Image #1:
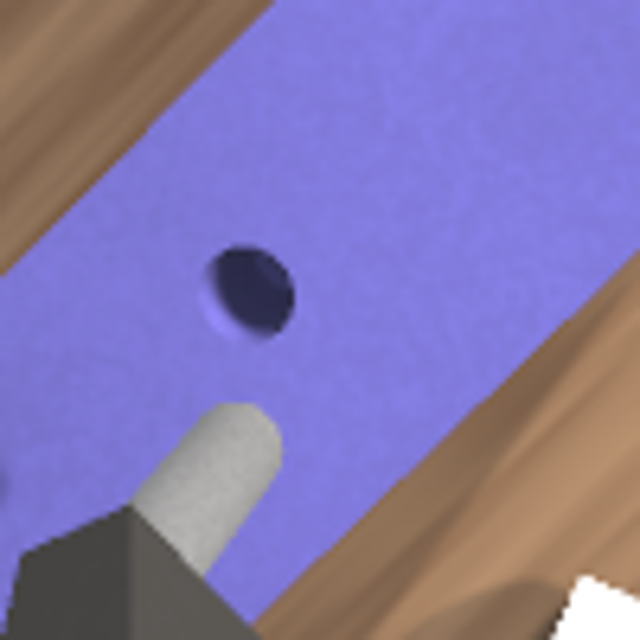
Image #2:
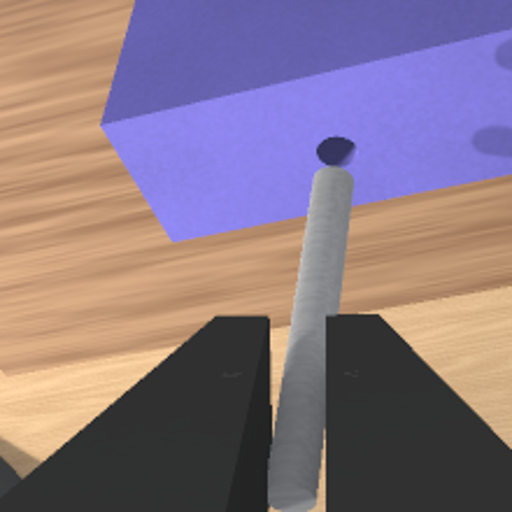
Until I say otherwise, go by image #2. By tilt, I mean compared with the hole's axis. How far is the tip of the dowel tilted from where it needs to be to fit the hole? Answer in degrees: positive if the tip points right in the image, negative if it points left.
+4°
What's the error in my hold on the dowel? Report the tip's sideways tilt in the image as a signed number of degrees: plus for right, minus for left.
4°
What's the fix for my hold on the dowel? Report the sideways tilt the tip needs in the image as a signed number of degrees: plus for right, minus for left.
-4°
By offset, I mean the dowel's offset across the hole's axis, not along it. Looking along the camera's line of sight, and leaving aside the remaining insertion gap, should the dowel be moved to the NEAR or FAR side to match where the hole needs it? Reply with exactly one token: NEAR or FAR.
FAR
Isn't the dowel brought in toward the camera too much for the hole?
Yes
